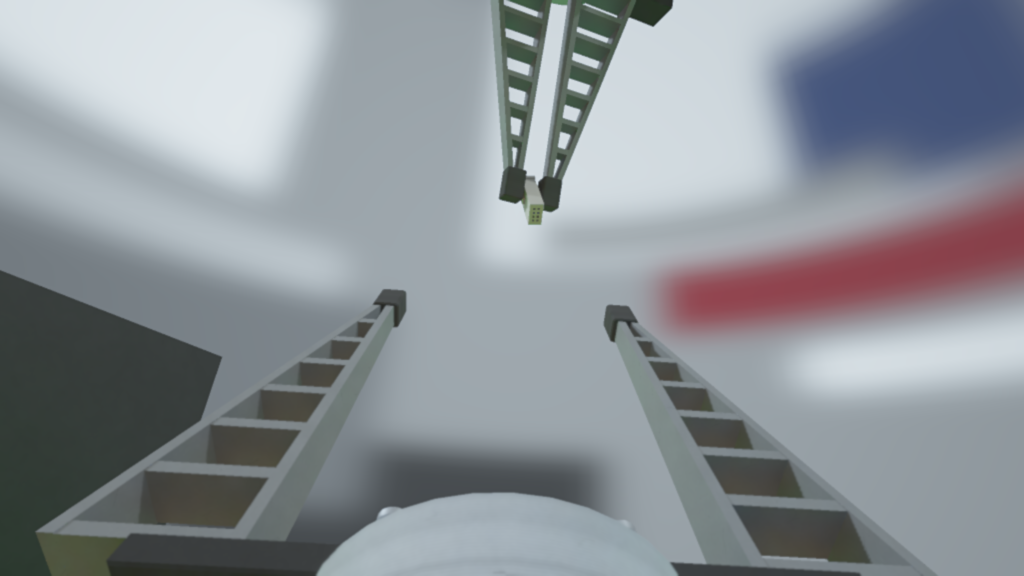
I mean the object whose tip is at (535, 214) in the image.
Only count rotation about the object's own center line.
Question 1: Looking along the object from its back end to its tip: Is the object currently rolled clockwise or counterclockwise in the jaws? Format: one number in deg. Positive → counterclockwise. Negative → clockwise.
-15
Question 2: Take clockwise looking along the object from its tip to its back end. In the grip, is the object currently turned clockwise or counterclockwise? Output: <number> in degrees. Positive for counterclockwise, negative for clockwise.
15
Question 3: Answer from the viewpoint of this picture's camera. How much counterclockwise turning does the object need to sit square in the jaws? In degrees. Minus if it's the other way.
-15
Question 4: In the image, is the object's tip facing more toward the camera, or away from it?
toward
